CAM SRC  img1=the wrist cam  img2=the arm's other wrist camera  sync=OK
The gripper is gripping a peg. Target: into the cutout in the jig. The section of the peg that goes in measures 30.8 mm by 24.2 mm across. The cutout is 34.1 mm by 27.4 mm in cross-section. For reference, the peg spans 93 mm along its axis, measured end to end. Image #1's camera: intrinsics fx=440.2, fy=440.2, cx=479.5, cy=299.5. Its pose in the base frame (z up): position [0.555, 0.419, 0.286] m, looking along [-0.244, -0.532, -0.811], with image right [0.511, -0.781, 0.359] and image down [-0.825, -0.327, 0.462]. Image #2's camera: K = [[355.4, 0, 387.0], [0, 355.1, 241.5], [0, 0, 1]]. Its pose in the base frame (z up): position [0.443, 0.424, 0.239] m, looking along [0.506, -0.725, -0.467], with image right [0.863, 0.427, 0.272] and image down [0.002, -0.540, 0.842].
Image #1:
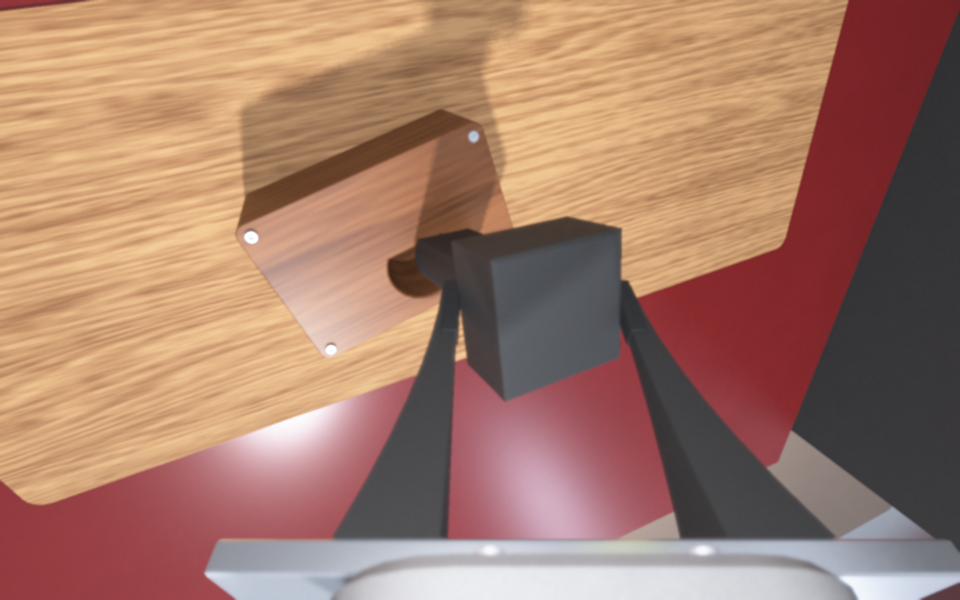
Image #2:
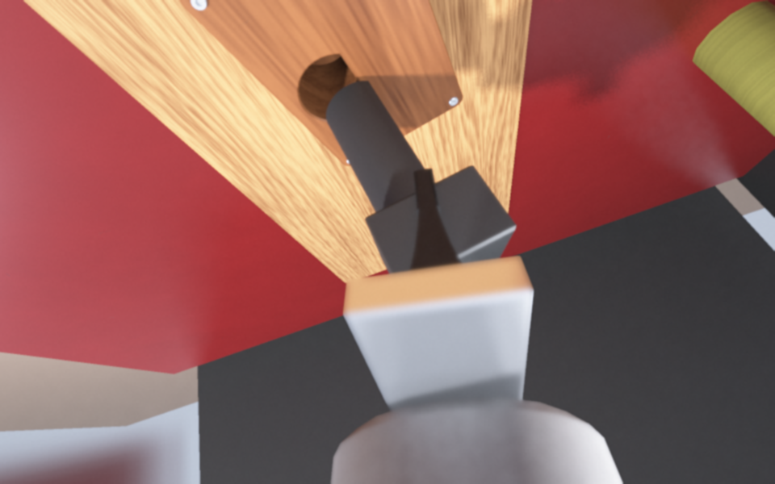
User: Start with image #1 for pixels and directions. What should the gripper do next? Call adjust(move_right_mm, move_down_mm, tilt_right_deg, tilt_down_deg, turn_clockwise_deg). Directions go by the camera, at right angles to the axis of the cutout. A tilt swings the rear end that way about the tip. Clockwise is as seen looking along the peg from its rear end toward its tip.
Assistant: adjust(-10.4, 6.4, -5, 10, -17)
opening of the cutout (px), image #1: [424, 265]
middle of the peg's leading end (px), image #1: [446, 251]
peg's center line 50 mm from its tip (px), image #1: [496, 278]
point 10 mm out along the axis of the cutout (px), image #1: [429, 273]
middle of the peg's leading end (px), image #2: [356, 109]
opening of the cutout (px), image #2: [337, 91]
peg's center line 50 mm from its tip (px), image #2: [404, 189]
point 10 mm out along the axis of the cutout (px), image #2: [341, 105]
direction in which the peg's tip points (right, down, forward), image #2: [-0.44, -0.82, 0.38]
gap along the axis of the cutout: 3 mm
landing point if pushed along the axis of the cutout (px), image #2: [355, 105]
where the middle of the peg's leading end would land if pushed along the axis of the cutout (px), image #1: [444, 249]
